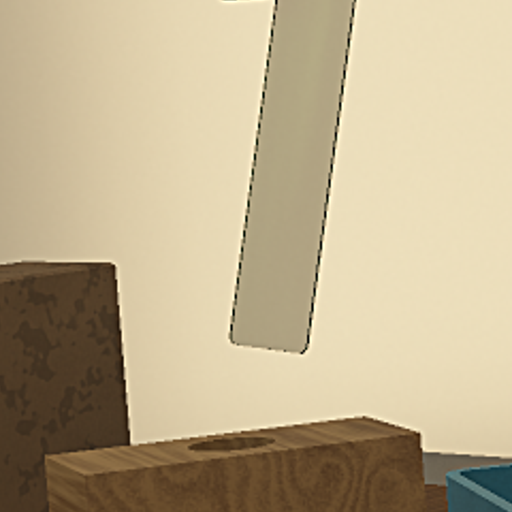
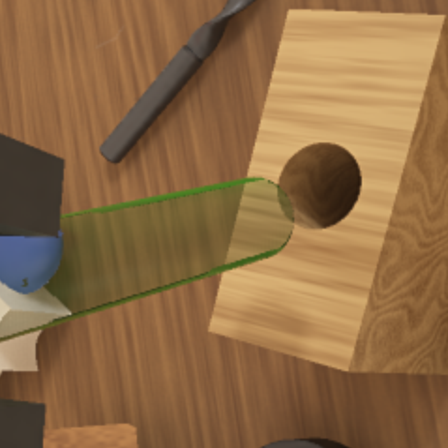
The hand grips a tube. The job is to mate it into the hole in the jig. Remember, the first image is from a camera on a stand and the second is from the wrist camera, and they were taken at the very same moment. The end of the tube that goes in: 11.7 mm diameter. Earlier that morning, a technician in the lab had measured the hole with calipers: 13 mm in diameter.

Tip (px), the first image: (267, 349)
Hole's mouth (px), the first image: (231, 444)
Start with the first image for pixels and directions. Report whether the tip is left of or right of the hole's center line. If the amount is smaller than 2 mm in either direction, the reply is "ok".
Right
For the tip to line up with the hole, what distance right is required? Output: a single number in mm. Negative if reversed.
-6.4
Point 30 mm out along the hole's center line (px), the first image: (214, 241)
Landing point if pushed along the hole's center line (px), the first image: (274, 439)
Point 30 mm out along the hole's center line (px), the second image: (212, 153)
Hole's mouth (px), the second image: (318, 186)
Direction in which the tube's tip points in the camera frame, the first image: [-0.14, 0.99, 0.00]
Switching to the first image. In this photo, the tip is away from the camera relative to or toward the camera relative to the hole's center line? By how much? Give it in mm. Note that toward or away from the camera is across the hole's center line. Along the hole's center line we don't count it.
Away, 1.2 mm
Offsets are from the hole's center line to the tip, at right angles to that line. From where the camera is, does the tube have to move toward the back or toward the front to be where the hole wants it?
front
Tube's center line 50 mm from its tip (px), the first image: (314, 11)
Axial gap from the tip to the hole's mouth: 13.4 mm
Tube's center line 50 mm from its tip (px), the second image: (27, 277)
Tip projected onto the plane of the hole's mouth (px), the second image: (302, 228)
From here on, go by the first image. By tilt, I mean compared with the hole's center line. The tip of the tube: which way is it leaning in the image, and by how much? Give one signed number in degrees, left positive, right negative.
12°
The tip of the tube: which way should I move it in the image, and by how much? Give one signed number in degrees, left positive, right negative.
-12°
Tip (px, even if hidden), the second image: (258, 217)
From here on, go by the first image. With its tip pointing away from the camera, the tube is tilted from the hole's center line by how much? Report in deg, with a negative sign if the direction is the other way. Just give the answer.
-6
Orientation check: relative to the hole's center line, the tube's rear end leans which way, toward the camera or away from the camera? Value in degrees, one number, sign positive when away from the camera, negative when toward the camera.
6
